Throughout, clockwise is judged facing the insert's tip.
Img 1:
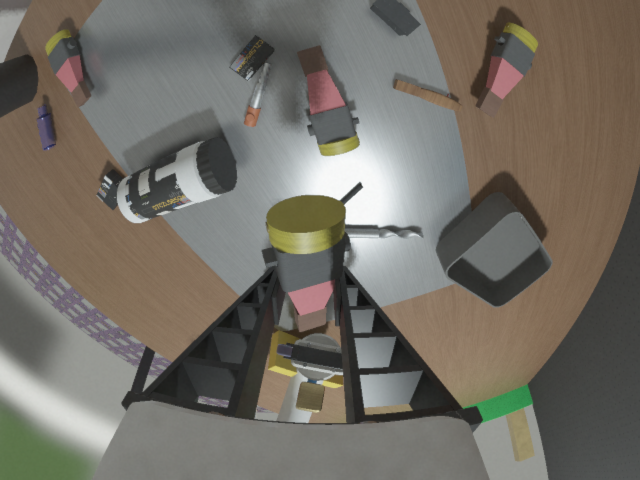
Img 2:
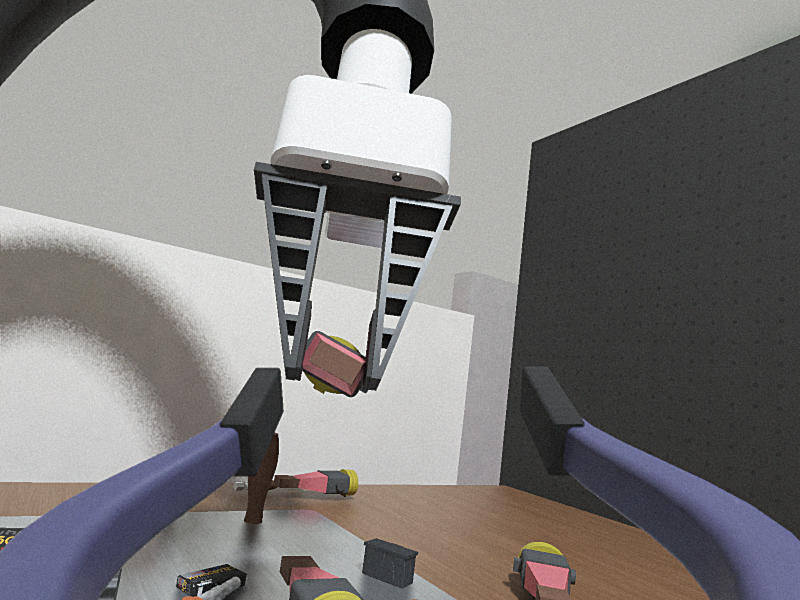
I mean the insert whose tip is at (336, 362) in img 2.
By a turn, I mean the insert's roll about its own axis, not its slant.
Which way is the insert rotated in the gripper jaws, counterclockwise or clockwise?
clockwise
